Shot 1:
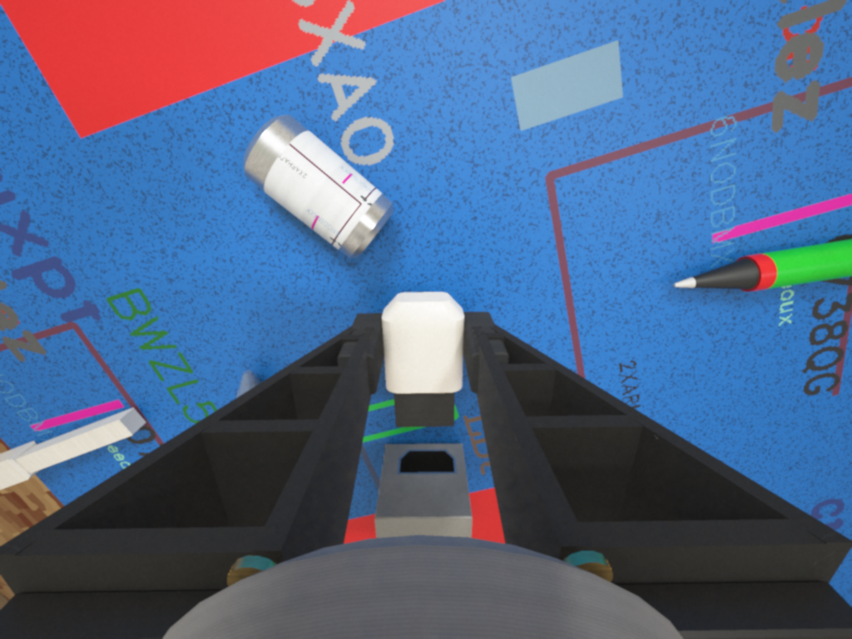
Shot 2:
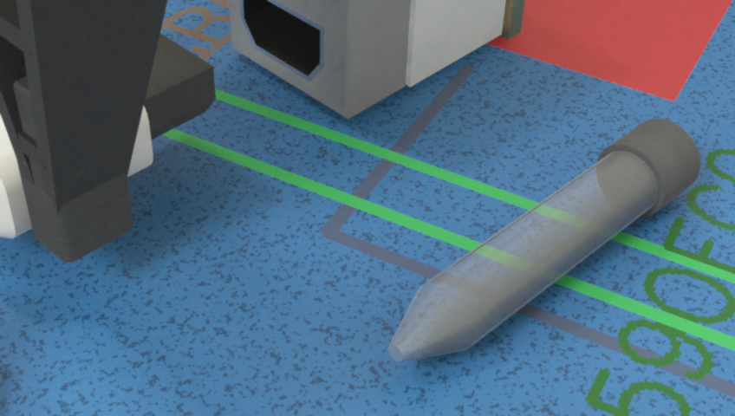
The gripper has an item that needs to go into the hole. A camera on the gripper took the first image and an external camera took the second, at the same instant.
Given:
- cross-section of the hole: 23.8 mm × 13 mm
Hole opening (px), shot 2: x=281, y=34
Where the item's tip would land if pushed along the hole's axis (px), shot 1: x=425, y=468
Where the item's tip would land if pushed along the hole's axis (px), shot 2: x=282, y=17
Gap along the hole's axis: 27 mm
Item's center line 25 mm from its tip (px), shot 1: x=423, y=364
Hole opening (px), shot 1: x=427, y=461
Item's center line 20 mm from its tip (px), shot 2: x=92, y=109
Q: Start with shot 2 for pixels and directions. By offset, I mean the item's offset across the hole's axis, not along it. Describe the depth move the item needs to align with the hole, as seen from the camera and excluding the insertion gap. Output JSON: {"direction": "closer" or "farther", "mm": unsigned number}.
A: {"direction": "farther", "mm": 3}
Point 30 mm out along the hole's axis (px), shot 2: x=167, y=90
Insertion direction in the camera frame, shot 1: [0.01, 0.92, 0.39]
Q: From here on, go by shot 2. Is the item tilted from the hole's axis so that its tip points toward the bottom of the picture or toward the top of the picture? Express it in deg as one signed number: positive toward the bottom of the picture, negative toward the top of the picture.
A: 0
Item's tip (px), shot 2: x=177, y=68
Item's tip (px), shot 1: x=424, y=417
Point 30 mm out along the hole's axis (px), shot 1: x=426, y=405
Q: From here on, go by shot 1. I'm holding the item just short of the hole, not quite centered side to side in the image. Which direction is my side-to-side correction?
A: Rightward.
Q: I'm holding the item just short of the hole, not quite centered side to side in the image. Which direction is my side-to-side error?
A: Leftward.
